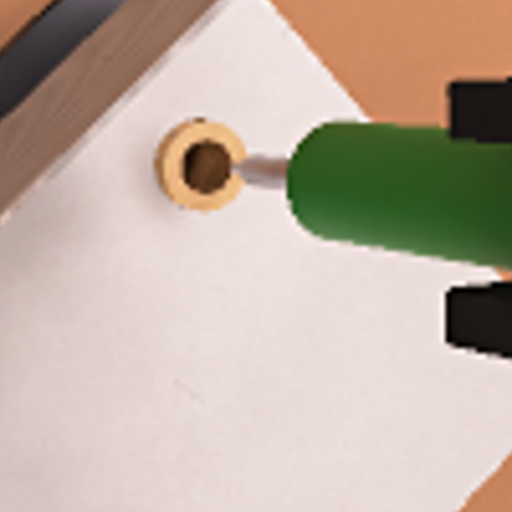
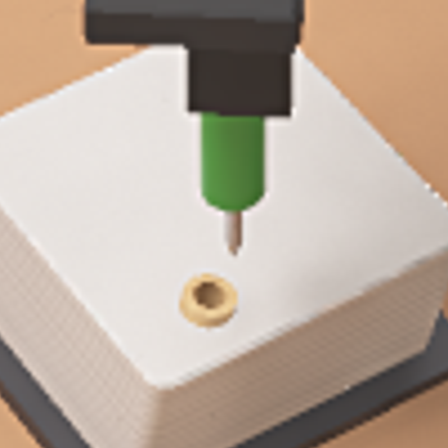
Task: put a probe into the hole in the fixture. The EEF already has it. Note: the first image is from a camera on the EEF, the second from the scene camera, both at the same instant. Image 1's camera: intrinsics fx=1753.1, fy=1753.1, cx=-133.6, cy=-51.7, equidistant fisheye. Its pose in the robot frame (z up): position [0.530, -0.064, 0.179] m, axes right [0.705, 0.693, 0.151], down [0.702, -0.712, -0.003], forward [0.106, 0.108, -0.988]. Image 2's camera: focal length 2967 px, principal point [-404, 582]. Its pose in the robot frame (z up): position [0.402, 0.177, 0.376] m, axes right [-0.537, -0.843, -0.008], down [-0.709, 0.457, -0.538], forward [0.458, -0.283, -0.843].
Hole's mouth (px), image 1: [206, 166]
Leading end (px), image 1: [231, 167]
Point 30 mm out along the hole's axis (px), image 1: [345, 214]
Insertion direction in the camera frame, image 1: [-0.15, 0.00, 0.99]
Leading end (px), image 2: [233, 256]
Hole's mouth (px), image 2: [209, 295]
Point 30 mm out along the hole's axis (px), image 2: [245, 159]
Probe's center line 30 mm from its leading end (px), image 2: [233, 118]
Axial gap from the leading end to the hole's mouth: 11.0 mm
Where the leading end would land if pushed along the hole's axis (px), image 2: [220, 304]
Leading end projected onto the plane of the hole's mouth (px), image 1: [187, 153]

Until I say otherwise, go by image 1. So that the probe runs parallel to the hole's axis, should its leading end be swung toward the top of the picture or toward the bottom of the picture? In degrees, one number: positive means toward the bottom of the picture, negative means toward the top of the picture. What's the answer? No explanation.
-6

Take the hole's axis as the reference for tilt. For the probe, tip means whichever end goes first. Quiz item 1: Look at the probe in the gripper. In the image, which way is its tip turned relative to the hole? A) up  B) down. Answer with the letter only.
B

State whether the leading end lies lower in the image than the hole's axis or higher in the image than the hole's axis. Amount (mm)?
Higher, 0.6 mm

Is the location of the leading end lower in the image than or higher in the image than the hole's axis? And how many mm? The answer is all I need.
Higher, 0.6 mm

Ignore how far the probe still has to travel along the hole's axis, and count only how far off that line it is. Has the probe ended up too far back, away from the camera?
No

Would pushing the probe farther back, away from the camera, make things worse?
No

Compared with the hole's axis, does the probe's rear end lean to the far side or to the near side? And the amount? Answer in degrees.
Far side, 8°
